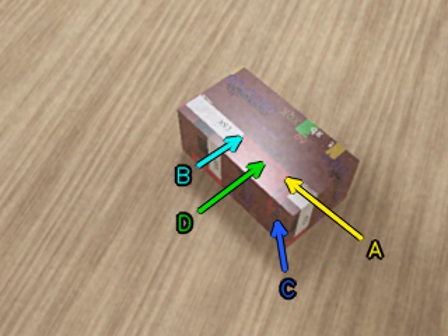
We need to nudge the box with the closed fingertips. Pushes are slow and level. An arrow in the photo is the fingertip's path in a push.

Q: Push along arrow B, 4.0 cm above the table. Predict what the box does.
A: It slides, and turns clockwise by about 15° (seen from above).
